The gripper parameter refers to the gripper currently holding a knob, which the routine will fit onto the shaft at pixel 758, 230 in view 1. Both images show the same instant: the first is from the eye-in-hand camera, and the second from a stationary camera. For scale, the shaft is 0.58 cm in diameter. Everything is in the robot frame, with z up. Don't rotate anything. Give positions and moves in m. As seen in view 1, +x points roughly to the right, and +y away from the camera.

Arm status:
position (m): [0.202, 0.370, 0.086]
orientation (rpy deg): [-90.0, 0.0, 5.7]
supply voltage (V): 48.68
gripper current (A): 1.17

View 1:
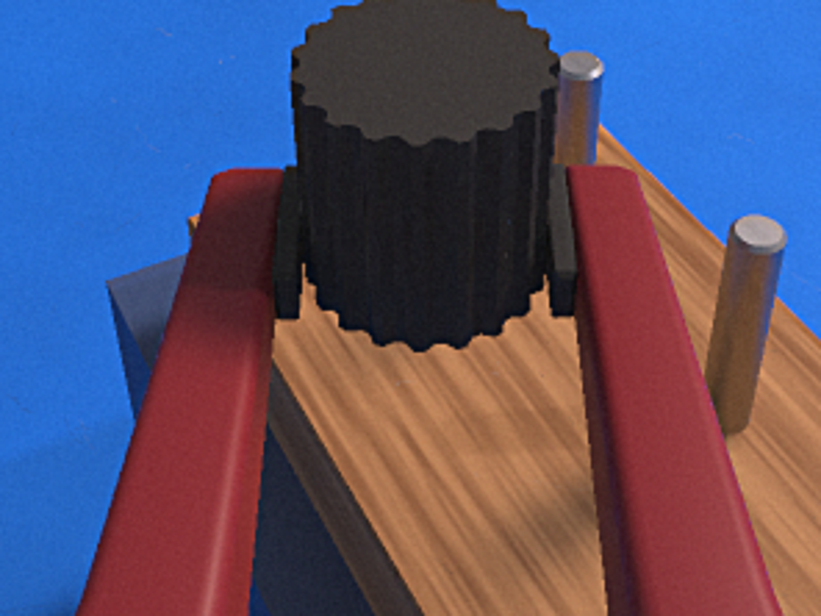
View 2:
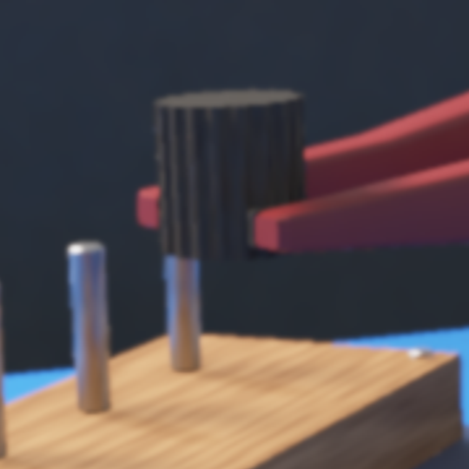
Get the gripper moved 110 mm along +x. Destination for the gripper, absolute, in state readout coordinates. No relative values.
[0.312, 0.370, 0.086]
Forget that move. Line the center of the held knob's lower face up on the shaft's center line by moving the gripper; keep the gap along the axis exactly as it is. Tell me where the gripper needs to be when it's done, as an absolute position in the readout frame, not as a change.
[0.235, 0.380, 0.086]
